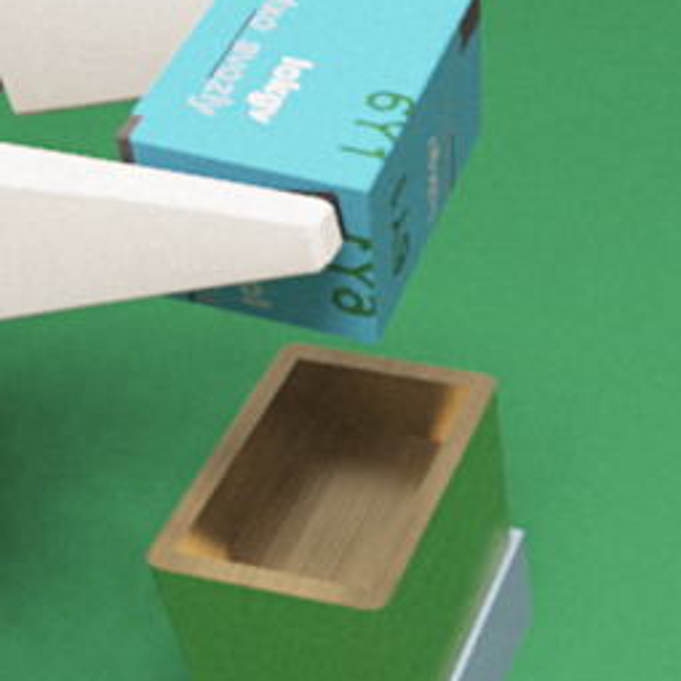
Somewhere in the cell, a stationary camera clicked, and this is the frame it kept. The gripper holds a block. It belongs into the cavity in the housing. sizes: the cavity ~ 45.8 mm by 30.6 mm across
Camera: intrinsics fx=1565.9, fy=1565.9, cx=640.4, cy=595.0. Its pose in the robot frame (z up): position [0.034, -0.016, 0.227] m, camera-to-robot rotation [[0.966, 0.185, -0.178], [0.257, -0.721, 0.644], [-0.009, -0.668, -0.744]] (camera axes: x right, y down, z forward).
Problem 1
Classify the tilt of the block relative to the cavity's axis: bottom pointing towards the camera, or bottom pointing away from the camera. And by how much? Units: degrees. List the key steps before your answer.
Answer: Bottom at [324, 209]
20 mm back along its center line: [312, 80]
If it were straight, that would be at [299, 72]
The difference has a component of 8.6 px towards the camera
At about 4.17 px/mm, that's 8.6 / 4.17 = 2.1 mm
Its rear end leans asin(2.1 / 20) = 6° that way, so its bottom points away from the camera
Answer: 6 degrees away
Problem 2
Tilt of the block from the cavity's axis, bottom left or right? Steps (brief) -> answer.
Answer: Bottom at [324, 209]
20 mm back along its center line: [312, 80]
If it were straight, that would be at [299, 72]
The difference has a component of 11.8 px right
At about 8.17 px/mm, that's 11.8 / 8.17 = 1.4 mm
Its rear end leans asin(1.4 / 20) = 4° that way, so its bottom points left
Answer: Left
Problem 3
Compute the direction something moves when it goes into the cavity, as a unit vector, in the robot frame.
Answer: [0.00, 0.00, -1.00]
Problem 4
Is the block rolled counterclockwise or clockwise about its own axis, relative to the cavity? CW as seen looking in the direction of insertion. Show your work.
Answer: Across its bottom, its midline runs from [218, 186] to [432, 233]
Matched to the cavity, that would run from [220, 183] to [430, 236]
So it's rolled about 2° counterclockwise
Answer: Counterclockwise
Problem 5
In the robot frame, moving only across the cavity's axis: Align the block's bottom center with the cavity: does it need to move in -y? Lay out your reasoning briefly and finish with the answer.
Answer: Move right ≈ -6.3 mm, along [0.87, 0.49, 0.00]
Move away from the camera ≈ 0.8 mm, along [-0.49, 0.87, 0.00]
y: -6.3 × 0.49 + 0.8 × 0.87 = -2.4 mm
Answer: Yes
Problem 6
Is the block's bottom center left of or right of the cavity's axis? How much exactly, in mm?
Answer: 6.3 mm right
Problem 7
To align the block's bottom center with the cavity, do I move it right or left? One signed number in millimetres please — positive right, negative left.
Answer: -6.3
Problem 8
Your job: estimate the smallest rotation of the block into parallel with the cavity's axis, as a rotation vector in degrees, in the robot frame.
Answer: [-3, -7, 0]
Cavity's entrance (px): [330, 465]
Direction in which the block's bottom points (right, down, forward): [-0.09, 0.60, 0.79]
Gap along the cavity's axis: 45.9 mm
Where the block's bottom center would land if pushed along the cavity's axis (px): [371, 461]
